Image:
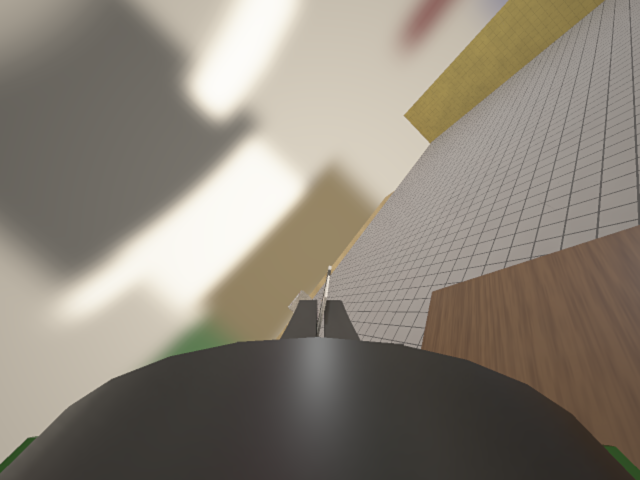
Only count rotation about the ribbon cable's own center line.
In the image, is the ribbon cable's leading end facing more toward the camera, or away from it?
away

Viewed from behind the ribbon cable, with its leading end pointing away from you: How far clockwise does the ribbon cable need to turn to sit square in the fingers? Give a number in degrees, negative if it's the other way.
-10
